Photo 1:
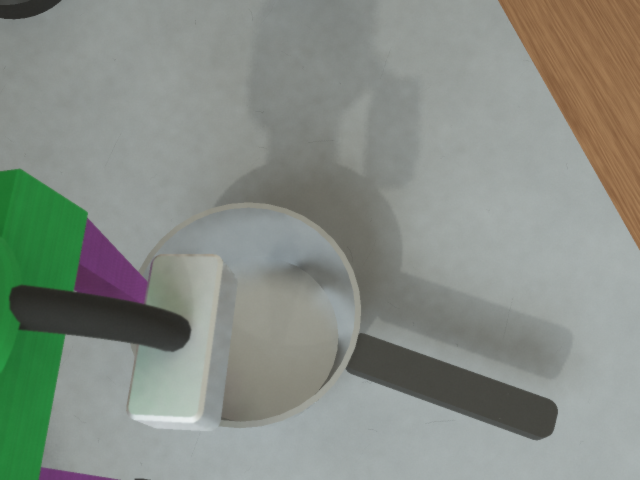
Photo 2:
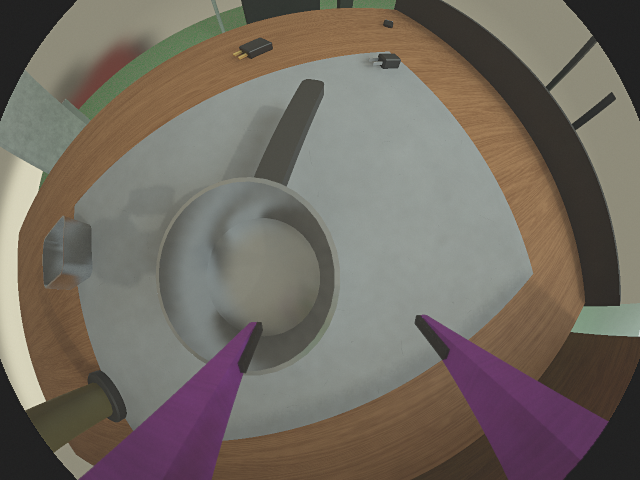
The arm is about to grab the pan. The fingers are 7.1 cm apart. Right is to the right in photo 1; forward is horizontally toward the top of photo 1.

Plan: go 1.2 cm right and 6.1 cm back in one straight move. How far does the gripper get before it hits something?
All the way
